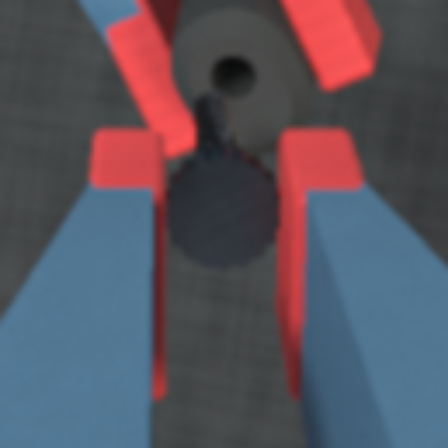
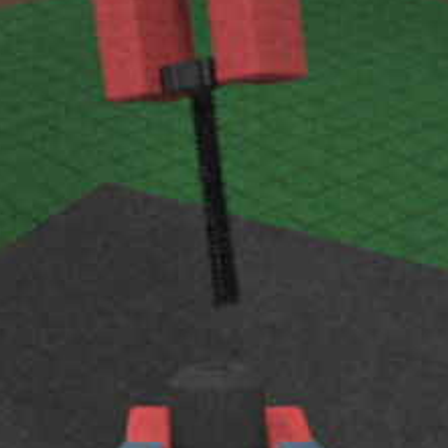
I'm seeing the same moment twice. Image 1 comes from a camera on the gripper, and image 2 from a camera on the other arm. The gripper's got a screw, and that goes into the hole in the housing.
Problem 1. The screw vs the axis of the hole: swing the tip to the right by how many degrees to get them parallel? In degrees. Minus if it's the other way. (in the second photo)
-7

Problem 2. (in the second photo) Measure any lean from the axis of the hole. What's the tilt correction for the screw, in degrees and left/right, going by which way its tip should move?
7° left

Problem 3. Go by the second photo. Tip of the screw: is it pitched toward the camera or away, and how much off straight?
Away, 4°

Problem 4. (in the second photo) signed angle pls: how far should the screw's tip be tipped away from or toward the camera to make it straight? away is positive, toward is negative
-4°

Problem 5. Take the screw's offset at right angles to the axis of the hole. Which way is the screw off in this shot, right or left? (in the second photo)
It's off to the right.
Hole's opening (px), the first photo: (233, 77)
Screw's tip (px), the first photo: (213, 109)
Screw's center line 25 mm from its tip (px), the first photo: (221, 195)
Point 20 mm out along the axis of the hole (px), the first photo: (222, 162)
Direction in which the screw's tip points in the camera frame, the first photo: [0.01, -0.32, 0.95]
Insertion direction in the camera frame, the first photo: [0.09, -0.43, 0.90]
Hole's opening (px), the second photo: (217, 367)
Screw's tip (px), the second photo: (227, 304)
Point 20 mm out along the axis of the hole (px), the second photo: (217, 210)
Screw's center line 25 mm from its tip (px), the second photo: (202, 102)
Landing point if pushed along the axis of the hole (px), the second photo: (227, 368)
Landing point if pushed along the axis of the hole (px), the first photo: (218, 76)
